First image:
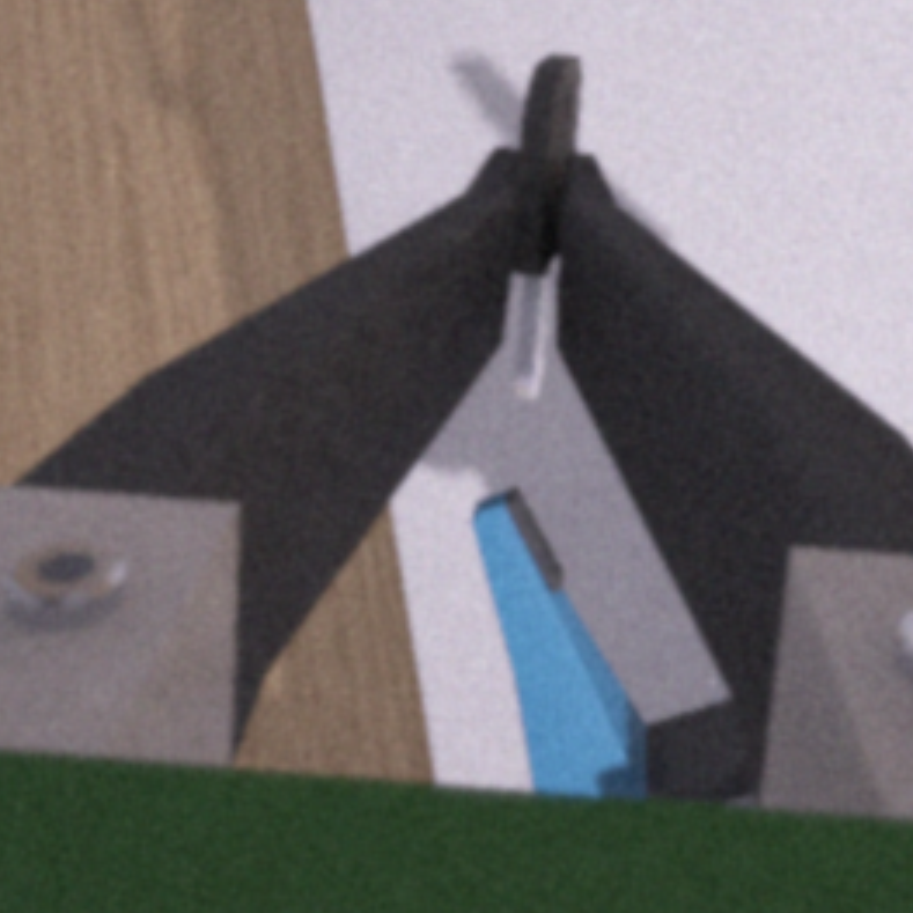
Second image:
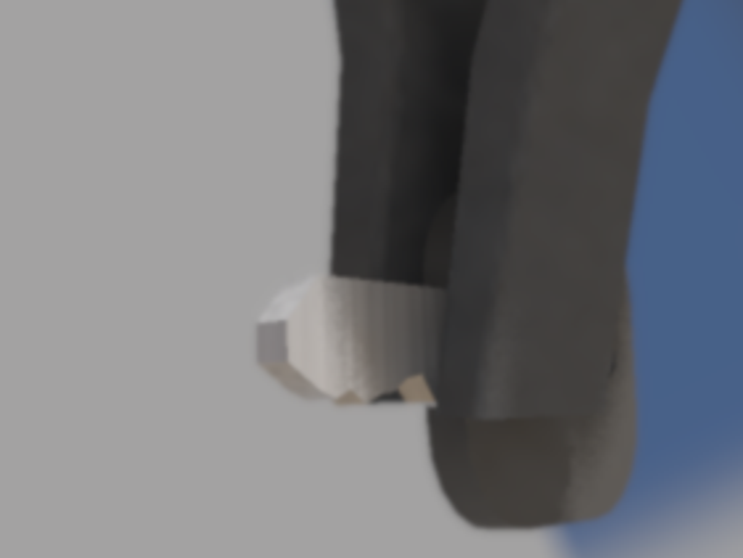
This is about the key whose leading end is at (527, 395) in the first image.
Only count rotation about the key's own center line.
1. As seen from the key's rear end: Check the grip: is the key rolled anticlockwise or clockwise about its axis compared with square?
clockwise

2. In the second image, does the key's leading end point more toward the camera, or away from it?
toward

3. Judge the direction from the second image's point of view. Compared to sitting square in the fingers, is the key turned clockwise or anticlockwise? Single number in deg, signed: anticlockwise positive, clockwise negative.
9

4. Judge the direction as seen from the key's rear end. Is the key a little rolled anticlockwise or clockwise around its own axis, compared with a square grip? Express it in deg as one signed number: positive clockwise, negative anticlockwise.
9

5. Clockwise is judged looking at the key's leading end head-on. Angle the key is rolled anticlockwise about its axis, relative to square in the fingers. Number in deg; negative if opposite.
9
